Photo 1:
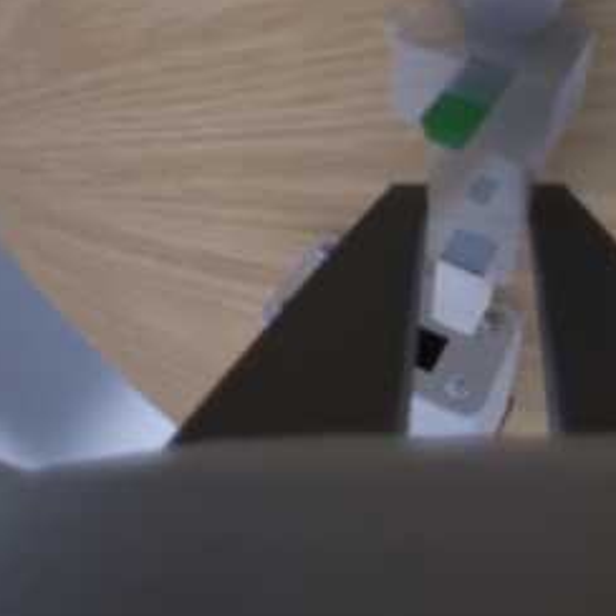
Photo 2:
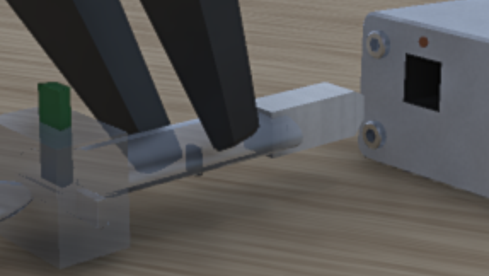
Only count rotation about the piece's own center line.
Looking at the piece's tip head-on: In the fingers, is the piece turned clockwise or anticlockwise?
Anticlockwise
